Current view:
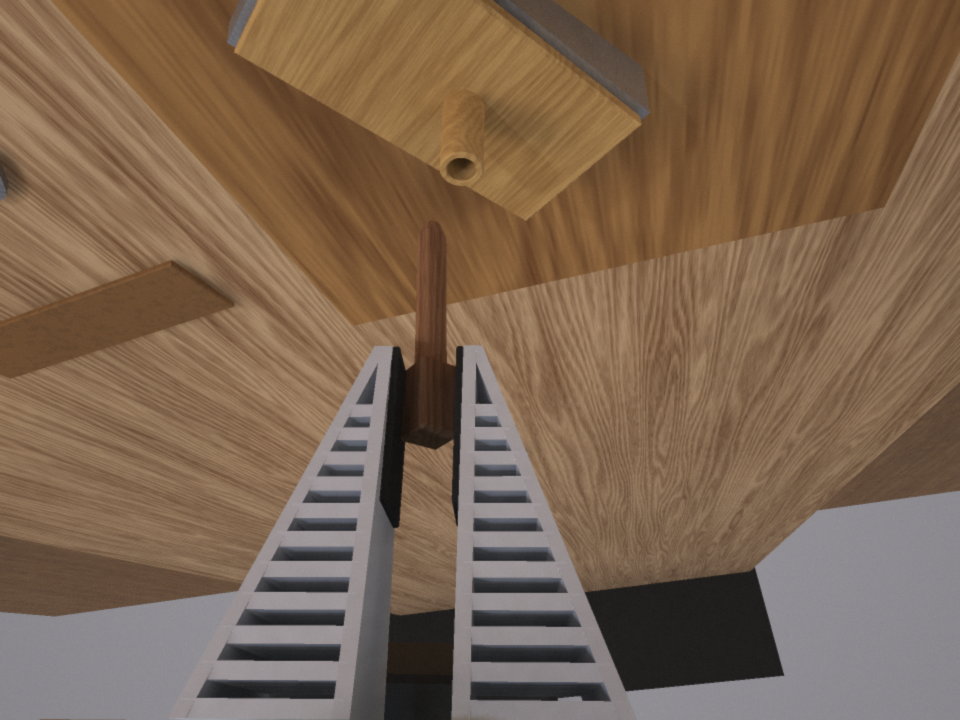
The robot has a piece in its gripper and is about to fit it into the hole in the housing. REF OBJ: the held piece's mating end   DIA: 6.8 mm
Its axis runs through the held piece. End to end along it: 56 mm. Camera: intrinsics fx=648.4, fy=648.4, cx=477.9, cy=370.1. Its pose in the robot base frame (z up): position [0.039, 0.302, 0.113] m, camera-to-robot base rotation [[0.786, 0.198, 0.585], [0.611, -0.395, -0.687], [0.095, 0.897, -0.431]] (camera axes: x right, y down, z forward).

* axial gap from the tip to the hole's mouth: 14.6 mm
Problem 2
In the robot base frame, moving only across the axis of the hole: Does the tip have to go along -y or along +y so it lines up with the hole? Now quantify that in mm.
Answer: +y, 7.4 mm
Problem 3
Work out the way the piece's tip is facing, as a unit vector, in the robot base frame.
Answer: [0.10, -0.02, -0.99]
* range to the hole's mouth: 16.7 cm
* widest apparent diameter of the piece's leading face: 17 px
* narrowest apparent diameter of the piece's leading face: 12 px
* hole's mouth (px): (461, 170)
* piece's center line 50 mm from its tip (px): (430, 412)
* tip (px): (432, 226)
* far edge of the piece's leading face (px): (431, 232)
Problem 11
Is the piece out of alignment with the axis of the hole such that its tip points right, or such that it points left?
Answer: left
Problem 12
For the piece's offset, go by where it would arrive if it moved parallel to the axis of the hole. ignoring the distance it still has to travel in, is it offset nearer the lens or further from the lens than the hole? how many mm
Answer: further from the lens, 4.6 mm
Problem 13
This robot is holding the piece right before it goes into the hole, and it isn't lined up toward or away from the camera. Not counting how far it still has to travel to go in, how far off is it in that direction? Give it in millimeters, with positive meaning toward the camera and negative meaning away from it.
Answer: -4.6 mm
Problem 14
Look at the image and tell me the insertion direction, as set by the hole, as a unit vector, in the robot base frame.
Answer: [0.13, 0.00, -0.99]
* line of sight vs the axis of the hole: 43°
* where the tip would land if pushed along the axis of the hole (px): (434, 182)
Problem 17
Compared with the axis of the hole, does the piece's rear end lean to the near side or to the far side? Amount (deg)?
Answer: 0°
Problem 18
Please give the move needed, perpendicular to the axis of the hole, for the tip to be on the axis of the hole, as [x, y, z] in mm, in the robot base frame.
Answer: [2.9, 7.4, 0.4]
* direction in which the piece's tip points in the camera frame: [-0.03, -0.86, 0.50]
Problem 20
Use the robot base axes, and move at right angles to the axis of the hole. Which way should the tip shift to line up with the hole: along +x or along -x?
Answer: +x
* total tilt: 2°
